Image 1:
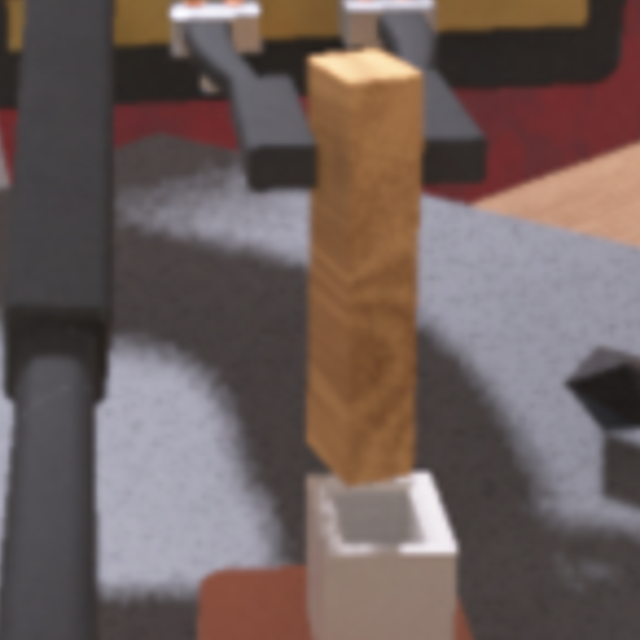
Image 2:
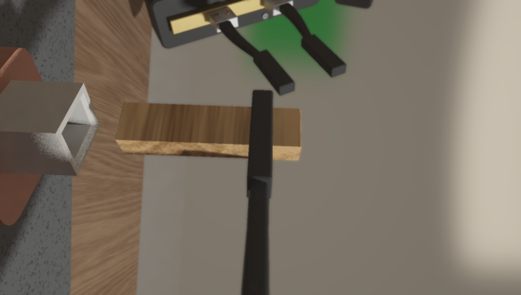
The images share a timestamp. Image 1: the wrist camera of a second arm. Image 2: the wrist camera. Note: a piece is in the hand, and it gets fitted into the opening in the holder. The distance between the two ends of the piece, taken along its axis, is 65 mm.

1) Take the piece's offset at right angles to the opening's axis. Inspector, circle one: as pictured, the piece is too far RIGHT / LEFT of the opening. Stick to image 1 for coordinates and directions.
Left
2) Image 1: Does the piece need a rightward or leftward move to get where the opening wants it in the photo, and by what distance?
Rightward, 3.2 mm
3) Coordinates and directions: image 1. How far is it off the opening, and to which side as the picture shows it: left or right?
3.2 mm to the left
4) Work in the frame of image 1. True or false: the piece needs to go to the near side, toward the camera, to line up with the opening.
False
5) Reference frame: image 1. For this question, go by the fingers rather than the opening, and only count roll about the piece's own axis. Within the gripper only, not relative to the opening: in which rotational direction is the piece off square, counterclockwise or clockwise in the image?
Counterclockwise
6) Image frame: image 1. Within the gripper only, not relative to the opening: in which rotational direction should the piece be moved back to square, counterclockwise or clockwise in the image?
Clockwise
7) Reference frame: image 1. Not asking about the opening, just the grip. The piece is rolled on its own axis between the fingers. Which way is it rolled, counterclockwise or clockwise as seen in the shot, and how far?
Counterclockwise, 16°
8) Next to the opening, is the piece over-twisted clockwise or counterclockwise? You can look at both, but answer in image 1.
counterclockwise
